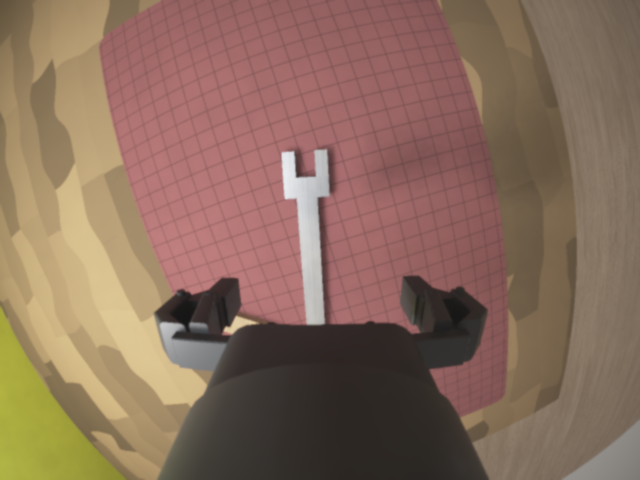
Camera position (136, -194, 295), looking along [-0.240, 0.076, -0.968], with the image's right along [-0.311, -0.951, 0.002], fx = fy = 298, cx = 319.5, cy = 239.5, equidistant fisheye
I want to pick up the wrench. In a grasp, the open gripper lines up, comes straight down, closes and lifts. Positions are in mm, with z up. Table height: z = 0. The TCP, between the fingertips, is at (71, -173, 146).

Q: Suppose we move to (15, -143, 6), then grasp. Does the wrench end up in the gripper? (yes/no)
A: yes

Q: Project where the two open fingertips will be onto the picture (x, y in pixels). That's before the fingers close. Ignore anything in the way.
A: (267, 290) and (351, 289)

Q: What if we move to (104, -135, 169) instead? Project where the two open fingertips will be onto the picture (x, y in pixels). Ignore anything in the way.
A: (143, 270) and (317, 272)

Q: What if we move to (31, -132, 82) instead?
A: (233, 314) and (341, 315)

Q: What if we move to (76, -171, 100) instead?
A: (251, 258) and (379, 257)

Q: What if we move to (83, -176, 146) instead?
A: (235, 271) and (400, 269)
